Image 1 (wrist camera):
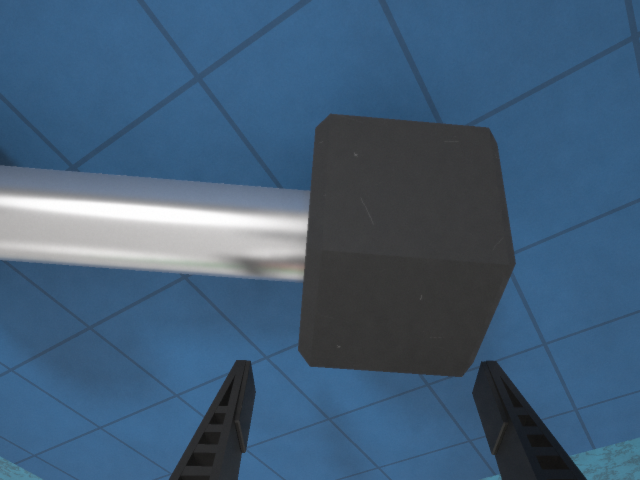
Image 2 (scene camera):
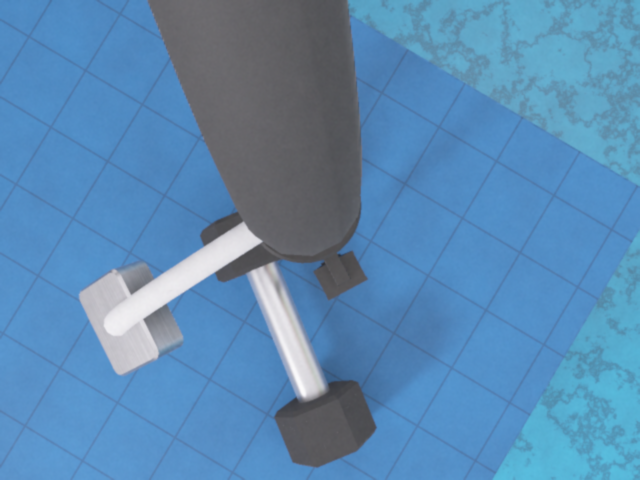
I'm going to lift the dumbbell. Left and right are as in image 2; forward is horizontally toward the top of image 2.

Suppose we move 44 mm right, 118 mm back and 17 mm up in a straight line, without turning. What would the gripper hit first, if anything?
Nothing
